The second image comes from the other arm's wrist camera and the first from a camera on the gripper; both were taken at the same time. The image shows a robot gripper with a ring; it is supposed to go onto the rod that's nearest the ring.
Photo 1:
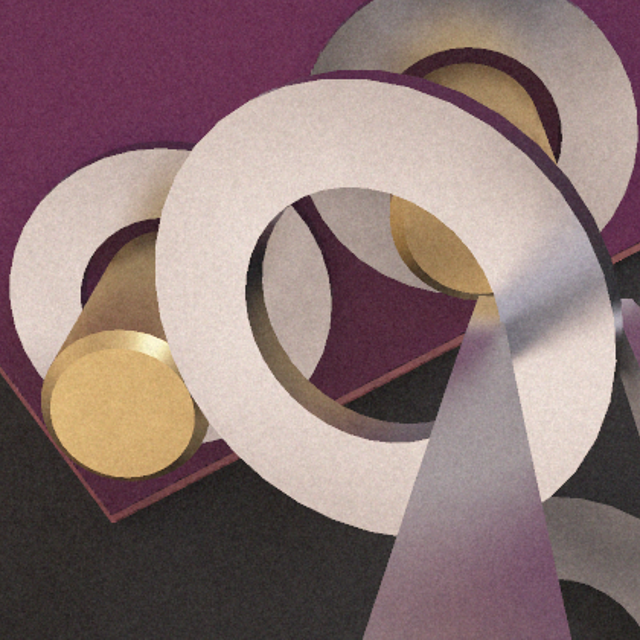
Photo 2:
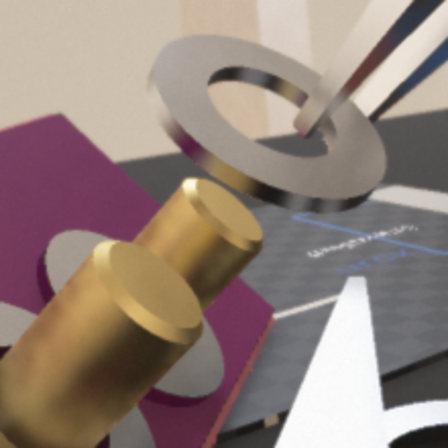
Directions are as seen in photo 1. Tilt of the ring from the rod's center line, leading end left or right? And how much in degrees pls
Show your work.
Leading end at (382, 302)
10 mm back along its center line: (350, 338)
If it were straight, that would be at (380, 341)
The difference has a component of 30.6 px left
At about 8.79 px/mm, that's 30.6 / 8.79 = 3.5 mm
Its back end leans asin(3.5 / 10) = 20° that way, so its leading end points right
Answer: 20 degrees right
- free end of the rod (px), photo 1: (480, 223)
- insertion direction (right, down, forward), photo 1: [0.03, -0.27, 0.96]
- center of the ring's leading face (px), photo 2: (265, 125)
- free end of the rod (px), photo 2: (229, 209)
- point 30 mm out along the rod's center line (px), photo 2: (308, 121)
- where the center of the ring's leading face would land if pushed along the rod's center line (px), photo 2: (197, 201)
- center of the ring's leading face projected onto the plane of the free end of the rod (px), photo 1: (385, 224)
